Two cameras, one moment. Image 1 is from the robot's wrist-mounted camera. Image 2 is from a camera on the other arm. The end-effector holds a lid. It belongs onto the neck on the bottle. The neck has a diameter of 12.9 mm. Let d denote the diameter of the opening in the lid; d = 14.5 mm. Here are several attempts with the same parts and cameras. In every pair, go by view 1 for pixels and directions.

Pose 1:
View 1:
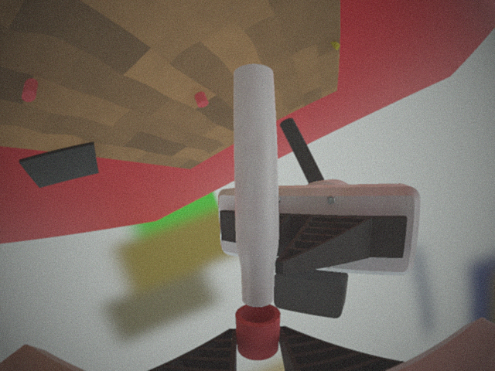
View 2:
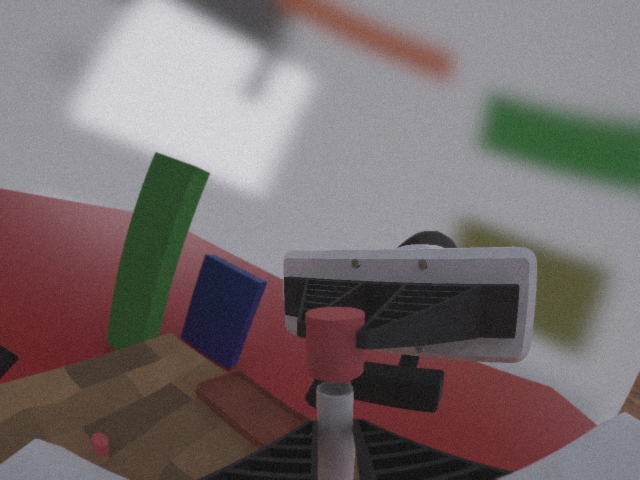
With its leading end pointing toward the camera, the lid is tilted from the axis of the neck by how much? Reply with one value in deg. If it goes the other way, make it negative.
0
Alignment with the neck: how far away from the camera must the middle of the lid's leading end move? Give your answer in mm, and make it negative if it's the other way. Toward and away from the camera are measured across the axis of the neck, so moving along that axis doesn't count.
0.0
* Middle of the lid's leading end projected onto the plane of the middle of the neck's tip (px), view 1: (257, 299)

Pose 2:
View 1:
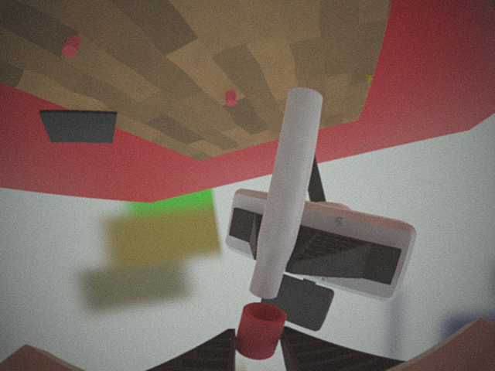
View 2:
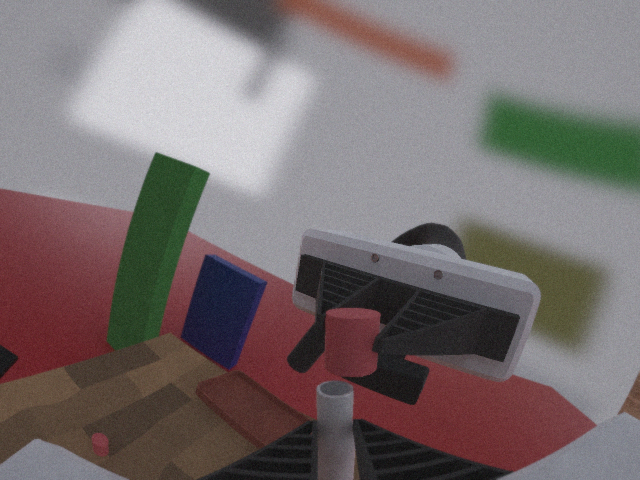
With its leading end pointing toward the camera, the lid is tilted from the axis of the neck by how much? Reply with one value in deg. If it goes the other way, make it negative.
-2
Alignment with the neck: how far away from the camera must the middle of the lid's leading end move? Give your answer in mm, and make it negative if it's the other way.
8.0
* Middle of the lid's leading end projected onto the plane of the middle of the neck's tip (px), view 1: (268, 301)

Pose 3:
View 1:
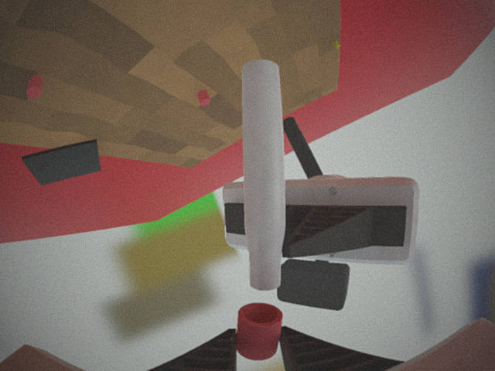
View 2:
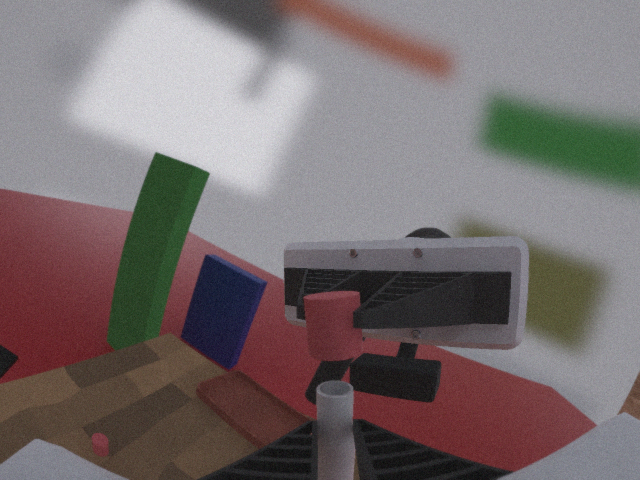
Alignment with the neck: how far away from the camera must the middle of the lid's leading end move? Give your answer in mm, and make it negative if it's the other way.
4.5
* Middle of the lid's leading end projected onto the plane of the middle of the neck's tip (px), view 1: (260, 288)

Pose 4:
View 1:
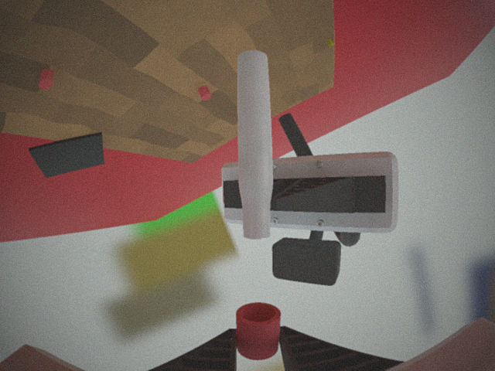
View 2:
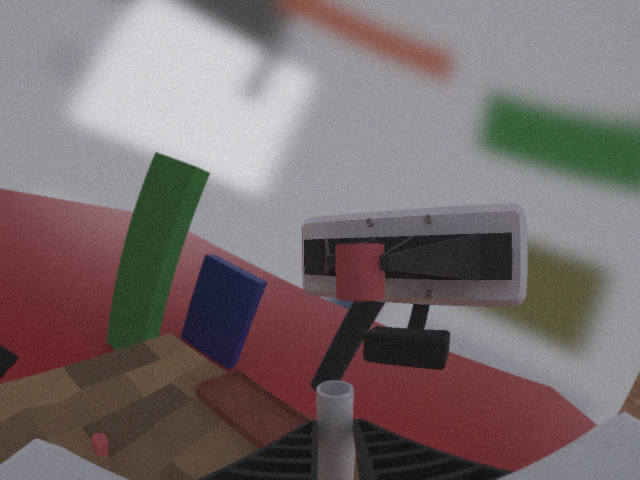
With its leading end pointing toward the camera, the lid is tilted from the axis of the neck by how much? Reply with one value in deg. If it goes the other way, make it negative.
-2
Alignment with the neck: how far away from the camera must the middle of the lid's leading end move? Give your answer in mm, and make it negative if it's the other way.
20.8
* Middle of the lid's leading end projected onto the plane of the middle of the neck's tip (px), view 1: (258, 248)

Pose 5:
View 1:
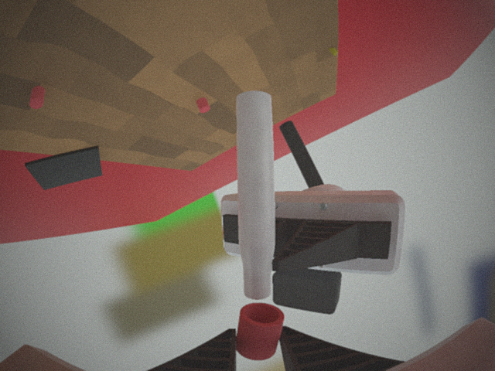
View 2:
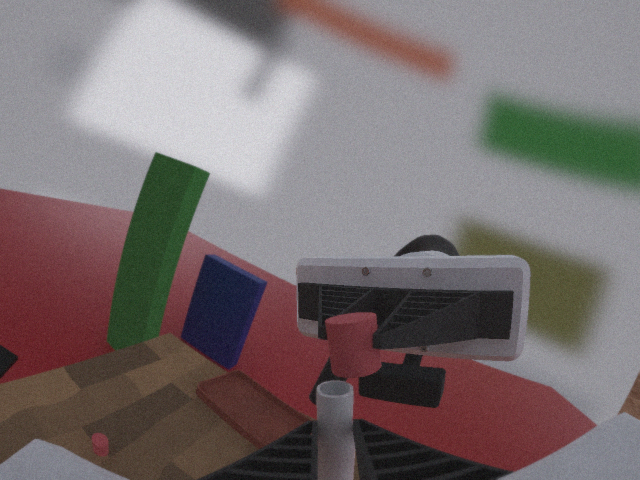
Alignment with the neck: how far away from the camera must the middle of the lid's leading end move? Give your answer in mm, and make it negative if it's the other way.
14.0
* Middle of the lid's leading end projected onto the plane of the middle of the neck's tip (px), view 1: (262, 308)

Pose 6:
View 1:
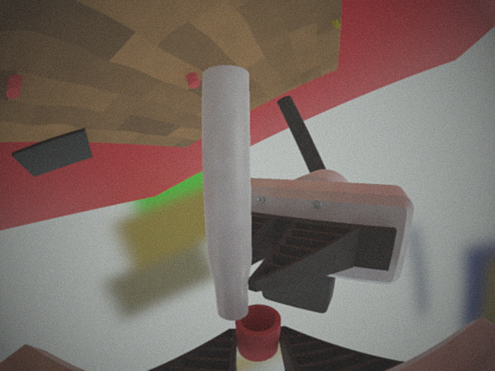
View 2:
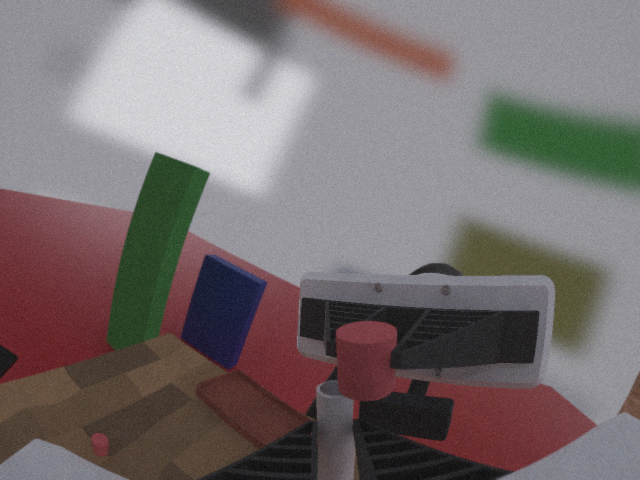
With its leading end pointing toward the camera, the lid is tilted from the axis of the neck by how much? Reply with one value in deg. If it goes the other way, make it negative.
5
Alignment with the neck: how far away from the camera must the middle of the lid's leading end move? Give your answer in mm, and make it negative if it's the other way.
3.1
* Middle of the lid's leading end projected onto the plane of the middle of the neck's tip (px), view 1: (258, 315)
